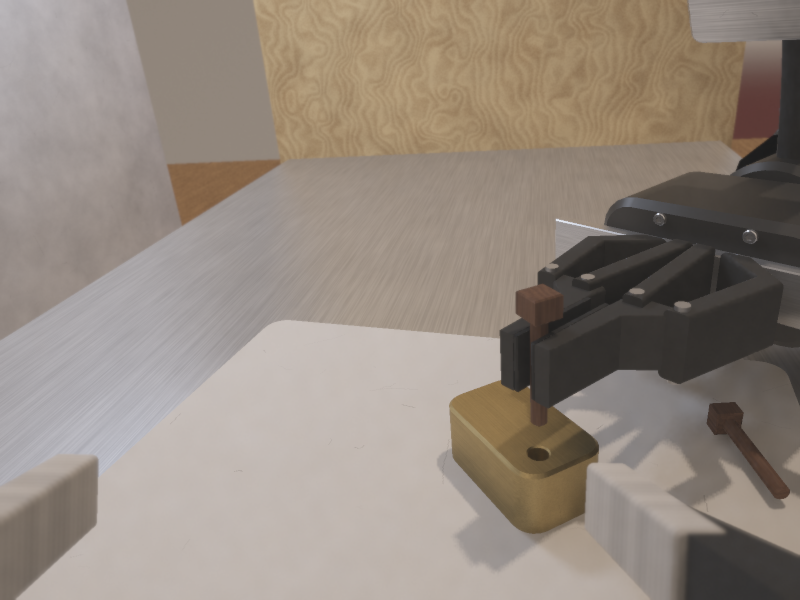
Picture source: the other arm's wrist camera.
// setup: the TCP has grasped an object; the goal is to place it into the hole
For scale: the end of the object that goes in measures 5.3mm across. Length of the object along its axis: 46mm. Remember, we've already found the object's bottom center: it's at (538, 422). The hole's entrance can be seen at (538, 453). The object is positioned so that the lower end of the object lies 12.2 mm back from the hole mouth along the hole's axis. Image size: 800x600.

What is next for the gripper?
It's lined up and straight, so guide it straight in.

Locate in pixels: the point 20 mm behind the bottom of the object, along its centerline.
(539, 368)

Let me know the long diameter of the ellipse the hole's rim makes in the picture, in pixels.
21

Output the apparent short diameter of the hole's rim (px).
13

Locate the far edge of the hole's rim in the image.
(538, 446)

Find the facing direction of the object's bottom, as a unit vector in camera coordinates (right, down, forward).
[0.09, 0.91, 0.42]

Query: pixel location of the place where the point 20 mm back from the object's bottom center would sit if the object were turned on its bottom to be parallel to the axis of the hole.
(539, 368)

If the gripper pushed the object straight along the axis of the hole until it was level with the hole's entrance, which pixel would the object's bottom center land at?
(538, 453)
